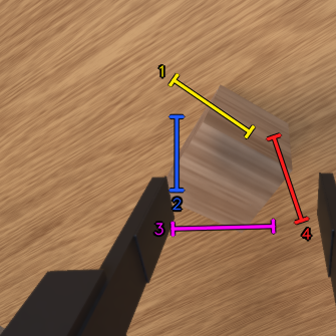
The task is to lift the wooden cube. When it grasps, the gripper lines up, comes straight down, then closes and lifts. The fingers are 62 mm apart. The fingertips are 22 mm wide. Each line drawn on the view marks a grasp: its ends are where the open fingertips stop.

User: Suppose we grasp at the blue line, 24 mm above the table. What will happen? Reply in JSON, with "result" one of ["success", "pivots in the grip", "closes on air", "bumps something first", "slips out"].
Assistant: {"result": "slips out"}
